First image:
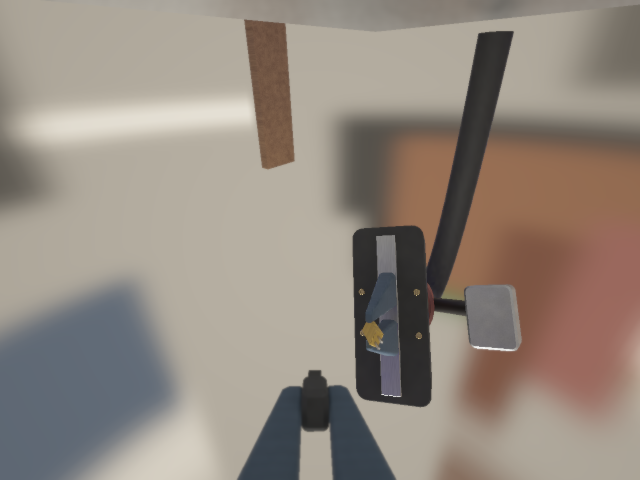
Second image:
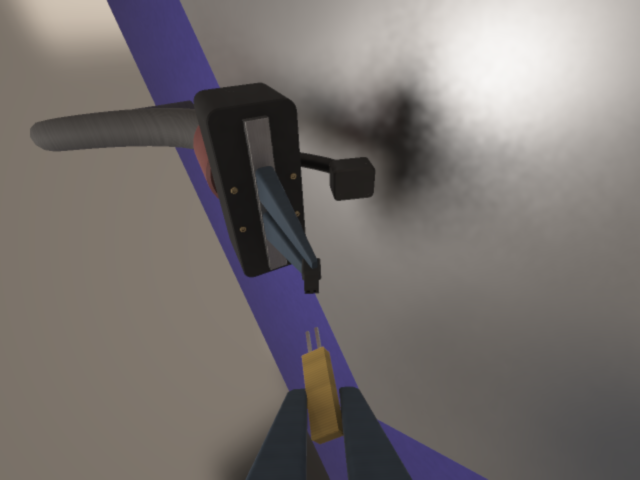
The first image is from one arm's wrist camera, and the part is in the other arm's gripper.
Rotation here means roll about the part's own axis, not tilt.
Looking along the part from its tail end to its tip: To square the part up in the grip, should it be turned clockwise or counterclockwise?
Clockwise
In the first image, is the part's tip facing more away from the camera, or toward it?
Toward
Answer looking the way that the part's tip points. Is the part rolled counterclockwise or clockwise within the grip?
Counterclockwise
